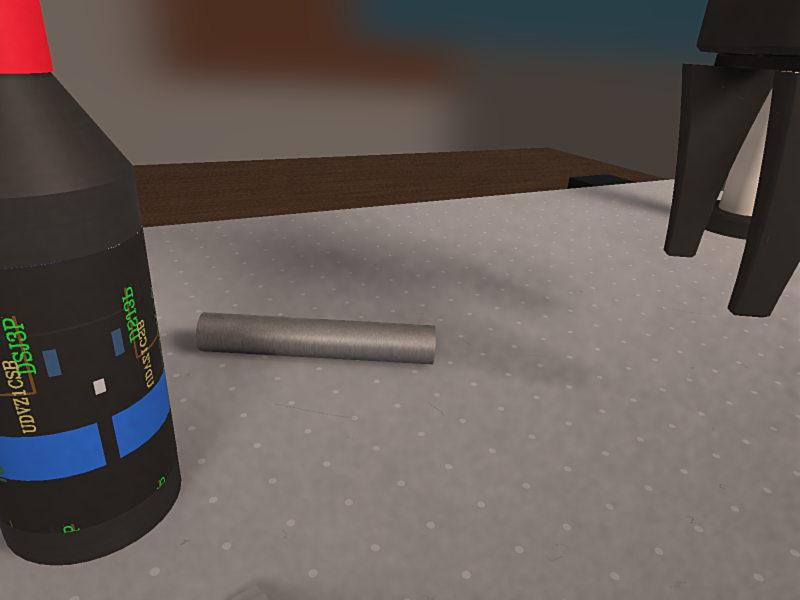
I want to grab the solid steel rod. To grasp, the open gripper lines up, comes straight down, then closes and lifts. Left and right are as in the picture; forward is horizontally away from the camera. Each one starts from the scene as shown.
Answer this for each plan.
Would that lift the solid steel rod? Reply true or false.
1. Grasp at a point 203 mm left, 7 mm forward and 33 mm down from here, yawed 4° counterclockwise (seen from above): false
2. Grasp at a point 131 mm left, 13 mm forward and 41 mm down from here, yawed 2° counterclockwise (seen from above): false
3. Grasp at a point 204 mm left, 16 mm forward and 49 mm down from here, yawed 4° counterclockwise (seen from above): true
